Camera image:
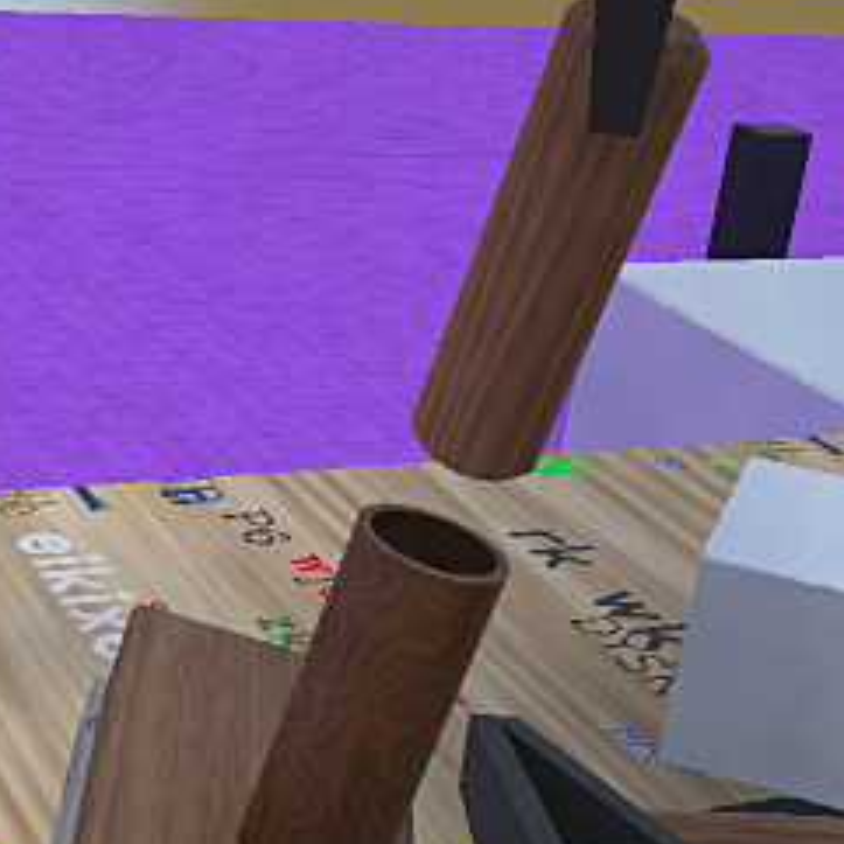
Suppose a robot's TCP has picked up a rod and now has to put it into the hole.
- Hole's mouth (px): (434,542)
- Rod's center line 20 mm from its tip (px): (520,326)
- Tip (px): (469,450)
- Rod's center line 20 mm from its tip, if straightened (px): (522,318)
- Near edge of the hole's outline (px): (424,565)
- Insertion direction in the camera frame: [-0.31, 0.85, 0.43]
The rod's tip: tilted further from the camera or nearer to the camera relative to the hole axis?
Further
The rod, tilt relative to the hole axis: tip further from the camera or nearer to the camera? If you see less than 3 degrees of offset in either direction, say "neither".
Further
